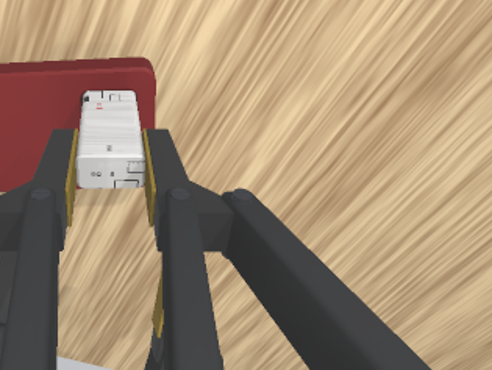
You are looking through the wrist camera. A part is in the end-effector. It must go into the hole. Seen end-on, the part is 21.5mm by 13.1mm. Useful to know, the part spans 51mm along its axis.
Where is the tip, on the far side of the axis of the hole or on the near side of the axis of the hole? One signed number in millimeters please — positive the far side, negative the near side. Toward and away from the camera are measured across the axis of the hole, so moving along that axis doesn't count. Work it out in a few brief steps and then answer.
Tip at (109, 104), hole at (109, 106)
Gap along the axis ≈ 2.0 mm
Pushed straight in, it lands at (109, 102)
Its miss has a component of 4.8 px to the near side
Scale that way ≈ 2.14 px/mm
Offset = 4.8 / 2.14 = 2.2 mm
Answer: -2.2

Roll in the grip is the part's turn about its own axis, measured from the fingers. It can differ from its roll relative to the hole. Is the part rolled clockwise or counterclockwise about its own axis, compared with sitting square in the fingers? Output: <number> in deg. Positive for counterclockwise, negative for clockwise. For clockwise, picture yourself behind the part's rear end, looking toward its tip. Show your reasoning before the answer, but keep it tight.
Across its tip, its midline runs from (85, 104) to (133, 103)
Square in the fingers, that would run from (85, 104) to (133, 103)
So it's rolled about 0°
Answer: 0

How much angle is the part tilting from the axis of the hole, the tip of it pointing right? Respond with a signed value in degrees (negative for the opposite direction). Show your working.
Tip at (109, 104)
50 mm back along its center line: (110, 171)
If it were straight, that would be at (109, 170)
The difference has a component of 1.4 px right
At about 3.18 px/mm, that's 1.4 / 3.18 = 0.4 mm
Its rear end leans asin(0.4 / 50) = 0° that way
Answer: 0
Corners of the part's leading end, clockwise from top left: (85, 91), (133, 91), (132, 116), (86, 116)
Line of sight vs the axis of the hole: 25 deg
